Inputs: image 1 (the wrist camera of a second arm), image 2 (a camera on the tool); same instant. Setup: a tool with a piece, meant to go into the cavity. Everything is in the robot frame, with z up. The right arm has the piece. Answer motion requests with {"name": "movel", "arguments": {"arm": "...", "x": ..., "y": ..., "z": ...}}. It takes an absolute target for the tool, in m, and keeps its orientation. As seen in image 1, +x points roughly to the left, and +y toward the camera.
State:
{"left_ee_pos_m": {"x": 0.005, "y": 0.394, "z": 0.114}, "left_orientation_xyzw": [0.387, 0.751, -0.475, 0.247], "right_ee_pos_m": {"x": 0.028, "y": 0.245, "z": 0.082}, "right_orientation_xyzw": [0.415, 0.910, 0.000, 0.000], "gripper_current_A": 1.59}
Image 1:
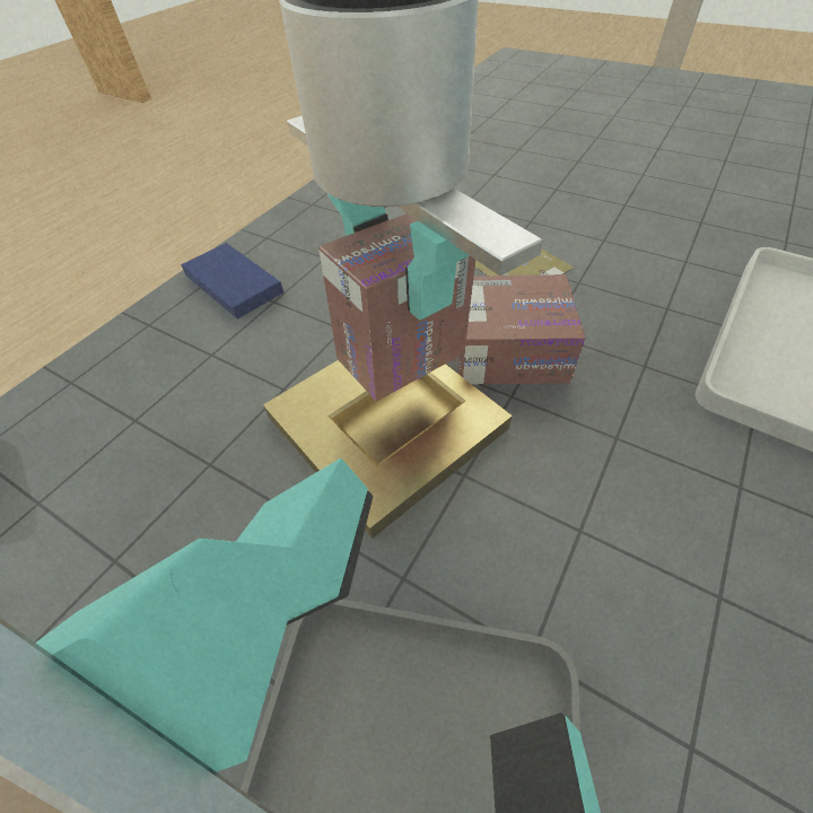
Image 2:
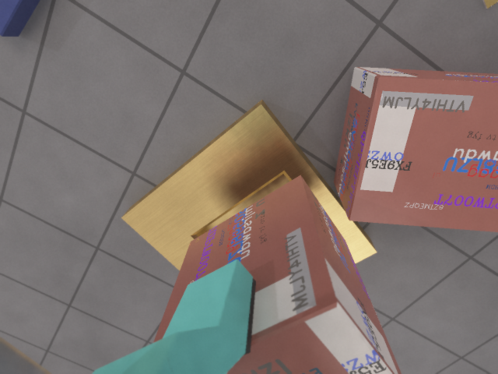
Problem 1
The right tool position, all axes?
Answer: {"x": 0.028, "y": 0.245, "z": 0.082}

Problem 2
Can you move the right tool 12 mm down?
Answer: {"name": "movel", "arguments": {"arm": "right", "x": 0.028, "y": 0.245, "z": 0.070}}

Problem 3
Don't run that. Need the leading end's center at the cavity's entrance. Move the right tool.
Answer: {"name": "movel", "arguments": {"arm": "right", "x": 0.030, "y": 0.259, "z": 0.057}}
